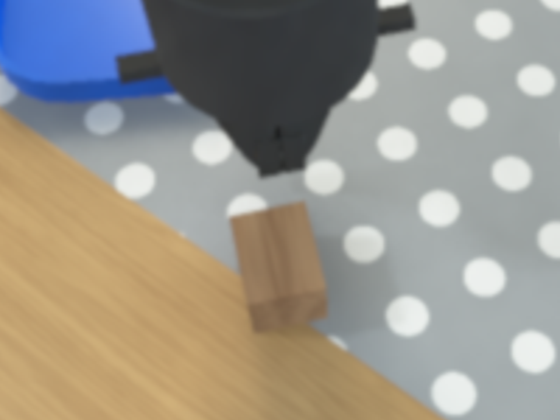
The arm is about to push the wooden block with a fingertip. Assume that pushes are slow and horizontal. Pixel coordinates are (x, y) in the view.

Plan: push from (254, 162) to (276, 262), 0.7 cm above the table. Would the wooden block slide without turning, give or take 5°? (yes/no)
yes

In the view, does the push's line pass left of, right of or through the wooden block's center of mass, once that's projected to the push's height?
Through it

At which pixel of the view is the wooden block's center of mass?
(279, 267)
